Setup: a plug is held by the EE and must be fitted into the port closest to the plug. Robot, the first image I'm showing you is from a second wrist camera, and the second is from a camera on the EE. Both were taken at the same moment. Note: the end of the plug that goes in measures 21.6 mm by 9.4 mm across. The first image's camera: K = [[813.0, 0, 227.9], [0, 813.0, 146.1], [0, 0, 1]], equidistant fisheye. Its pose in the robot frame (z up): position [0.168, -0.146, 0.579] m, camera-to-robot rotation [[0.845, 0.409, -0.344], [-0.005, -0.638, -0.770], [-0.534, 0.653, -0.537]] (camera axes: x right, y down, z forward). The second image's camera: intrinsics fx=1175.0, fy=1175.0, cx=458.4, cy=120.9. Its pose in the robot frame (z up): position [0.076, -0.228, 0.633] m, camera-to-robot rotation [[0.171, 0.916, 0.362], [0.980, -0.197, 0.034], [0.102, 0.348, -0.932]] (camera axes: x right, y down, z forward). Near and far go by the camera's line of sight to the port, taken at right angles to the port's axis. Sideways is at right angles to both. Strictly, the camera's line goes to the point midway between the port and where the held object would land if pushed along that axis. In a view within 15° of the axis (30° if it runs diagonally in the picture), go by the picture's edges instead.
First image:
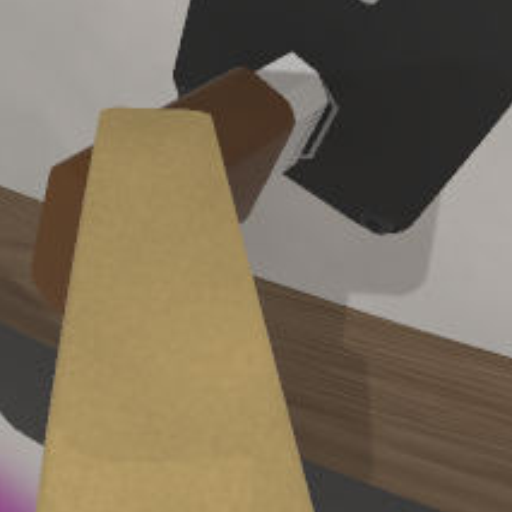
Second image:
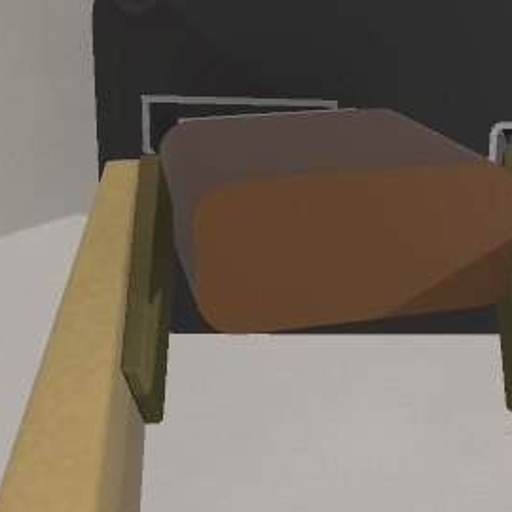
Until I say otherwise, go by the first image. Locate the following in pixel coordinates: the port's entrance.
(296,116)

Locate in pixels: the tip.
(291,115)

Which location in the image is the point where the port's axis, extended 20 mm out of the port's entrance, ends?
(234,195)

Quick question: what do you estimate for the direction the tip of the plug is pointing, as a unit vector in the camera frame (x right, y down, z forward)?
[0.64, -0.40, 0.65]

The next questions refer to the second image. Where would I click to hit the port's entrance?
(240,141)

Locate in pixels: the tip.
(269,150)

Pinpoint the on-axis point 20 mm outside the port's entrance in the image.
(227,208)

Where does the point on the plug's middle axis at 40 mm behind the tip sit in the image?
(342,224)

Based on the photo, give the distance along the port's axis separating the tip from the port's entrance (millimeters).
3.3 mm

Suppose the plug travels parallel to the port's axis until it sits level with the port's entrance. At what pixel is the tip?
(271,140)

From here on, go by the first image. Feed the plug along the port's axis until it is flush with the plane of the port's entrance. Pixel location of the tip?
(300,103)

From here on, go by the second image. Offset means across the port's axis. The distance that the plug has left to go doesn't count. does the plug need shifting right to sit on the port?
no

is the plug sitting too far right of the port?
yes

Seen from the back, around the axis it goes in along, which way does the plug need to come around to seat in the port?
Clockwise

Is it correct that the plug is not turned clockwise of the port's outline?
Yes

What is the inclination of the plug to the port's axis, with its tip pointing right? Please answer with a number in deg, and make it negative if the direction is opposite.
-10

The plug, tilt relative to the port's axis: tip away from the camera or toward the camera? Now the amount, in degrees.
away, 14°
